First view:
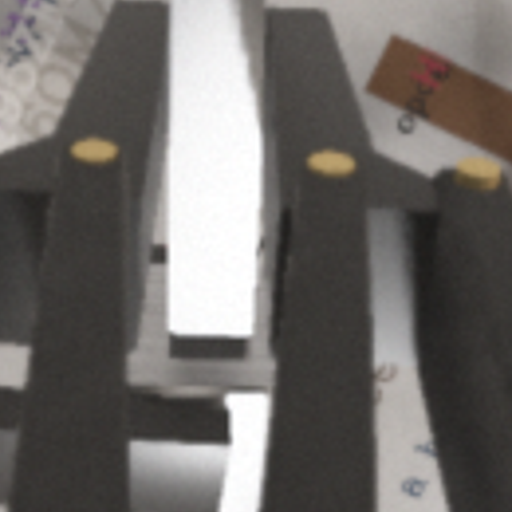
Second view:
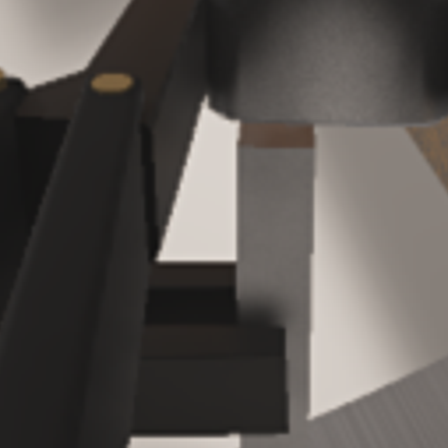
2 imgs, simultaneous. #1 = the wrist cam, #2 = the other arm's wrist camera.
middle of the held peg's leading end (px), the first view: (210, 309)
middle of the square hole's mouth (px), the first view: (209, 334)
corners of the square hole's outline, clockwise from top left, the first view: (170, 310), (247, 311), (250, 359), (168, 358)
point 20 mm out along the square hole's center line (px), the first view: (212, 239)
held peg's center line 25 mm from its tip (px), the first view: (214, 180)
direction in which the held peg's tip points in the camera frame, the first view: [-0.02, 0.95, 0.32]
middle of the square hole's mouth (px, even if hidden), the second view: (305, 84)
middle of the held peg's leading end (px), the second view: (276, 132)
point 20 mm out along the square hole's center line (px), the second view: (303, 190)
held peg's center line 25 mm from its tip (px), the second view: (275, 258)
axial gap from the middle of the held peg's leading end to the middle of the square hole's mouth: 9.0 mm
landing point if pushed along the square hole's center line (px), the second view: (277, 83)
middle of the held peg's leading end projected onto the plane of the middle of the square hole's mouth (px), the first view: (209, 351)

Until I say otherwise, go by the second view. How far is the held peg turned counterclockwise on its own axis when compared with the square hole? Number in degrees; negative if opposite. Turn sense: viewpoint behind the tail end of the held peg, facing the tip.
-2.3

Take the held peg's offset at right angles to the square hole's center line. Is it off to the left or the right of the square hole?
left

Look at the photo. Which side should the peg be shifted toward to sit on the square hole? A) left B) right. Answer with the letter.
B
